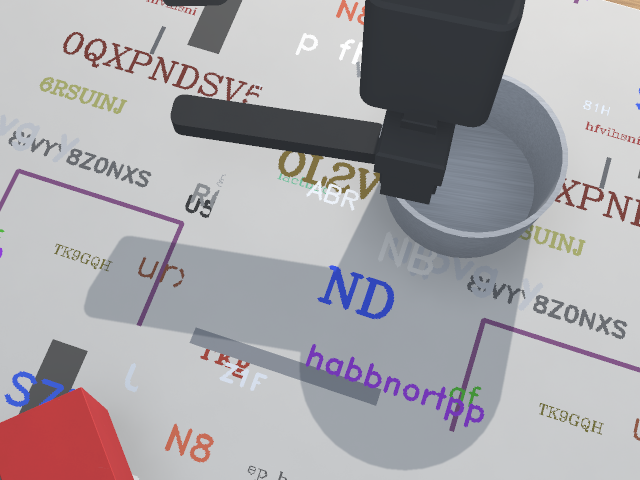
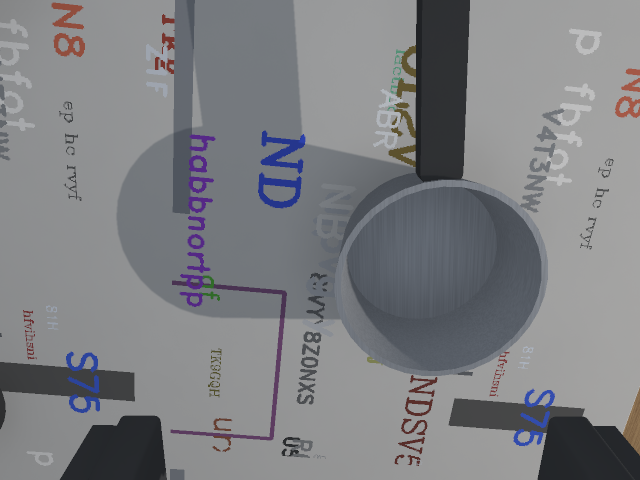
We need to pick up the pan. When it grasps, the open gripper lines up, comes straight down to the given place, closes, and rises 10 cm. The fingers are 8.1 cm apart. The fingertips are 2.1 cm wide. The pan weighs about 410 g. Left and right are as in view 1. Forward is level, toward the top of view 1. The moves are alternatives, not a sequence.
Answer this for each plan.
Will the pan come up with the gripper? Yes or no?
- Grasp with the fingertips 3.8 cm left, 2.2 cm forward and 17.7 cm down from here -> No
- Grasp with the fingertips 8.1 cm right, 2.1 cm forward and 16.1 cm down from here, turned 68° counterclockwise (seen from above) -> No
